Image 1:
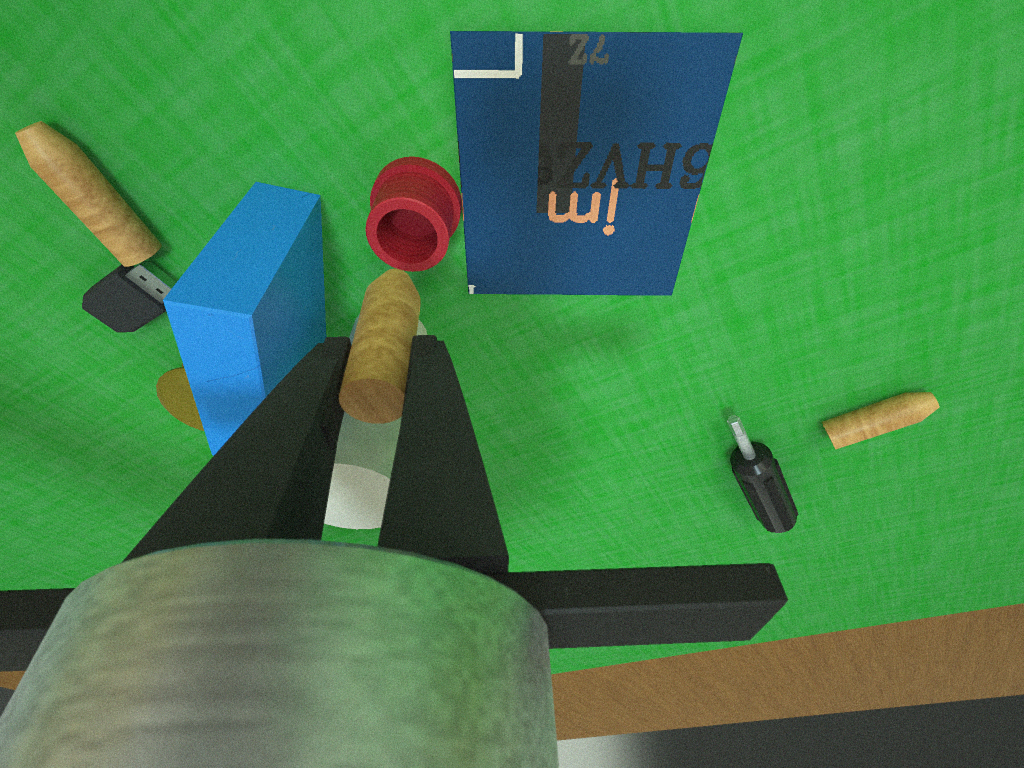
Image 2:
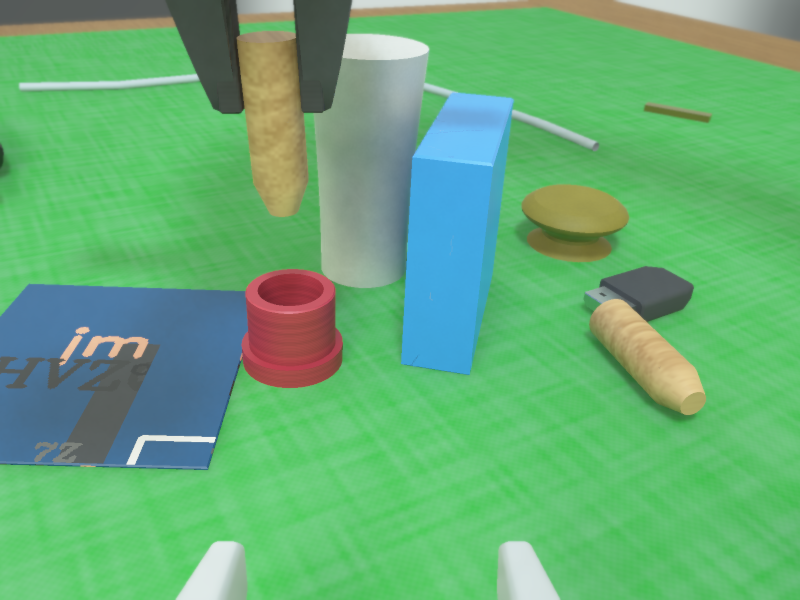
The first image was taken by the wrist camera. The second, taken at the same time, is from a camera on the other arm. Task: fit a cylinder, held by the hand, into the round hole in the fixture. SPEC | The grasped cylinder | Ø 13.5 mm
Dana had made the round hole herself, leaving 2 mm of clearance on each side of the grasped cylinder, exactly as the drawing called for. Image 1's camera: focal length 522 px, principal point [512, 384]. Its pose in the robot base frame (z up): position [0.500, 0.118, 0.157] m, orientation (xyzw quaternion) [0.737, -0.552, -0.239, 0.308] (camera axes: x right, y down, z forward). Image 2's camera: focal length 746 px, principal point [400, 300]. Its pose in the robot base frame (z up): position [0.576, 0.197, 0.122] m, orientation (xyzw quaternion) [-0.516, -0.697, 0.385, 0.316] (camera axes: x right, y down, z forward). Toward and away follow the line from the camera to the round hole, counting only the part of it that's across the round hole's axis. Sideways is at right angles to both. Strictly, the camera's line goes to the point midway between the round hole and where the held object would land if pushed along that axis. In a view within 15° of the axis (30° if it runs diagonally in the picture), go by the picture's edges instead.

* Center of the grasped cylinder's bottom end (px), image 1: [396, 280]
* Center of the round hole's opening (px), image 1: [407, 237]
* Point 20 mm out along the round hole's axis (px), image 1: [395, 277]
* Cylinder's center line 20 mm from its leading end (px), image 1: [387, 331]
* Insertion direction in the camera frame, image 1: [0.01, -0.72, 0.70]
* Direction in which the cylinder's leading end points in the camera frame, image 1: [-0.04, -0.72, 0.69]
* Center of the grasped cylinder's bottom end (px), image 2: [283, 210]
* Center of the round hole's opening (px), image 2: [290, 289]
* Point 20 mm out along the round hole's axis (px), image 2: [288, 220]
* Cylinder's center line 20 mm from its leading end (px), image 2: [276, 132]
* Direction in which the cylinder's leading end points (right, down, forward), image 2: [0.01, 0.86, 0.50]
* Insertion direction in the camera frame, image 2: [-0.04, 0.86, 0.50]
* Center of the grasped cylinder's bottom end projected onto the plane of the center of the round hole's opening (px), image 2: [286, 291]
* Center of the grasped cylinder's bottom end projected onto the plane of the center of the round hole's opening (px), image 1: [409, 234]
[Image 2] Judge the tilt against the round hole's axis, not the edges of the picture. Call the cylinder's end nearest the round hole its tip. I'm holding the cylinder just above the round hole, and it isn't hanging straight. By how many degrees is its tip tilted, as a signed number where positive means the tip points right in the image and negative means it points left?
3.0°
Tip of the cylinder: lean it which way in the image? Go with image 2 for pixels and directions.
Left
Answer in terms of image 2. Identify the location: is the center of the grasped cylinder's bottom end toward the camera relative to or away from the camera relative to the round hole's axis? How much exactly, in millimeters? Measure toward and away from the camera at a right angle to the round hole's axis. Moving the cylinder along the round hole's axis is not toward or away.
1 mm toward
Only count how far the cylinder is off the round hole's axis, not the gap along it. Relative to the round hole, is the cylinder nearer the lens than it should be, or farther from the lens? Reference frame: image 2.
Nearer
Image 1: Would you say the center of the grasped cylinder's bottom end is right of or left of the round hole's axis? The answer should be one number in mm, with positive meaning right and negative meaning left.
0
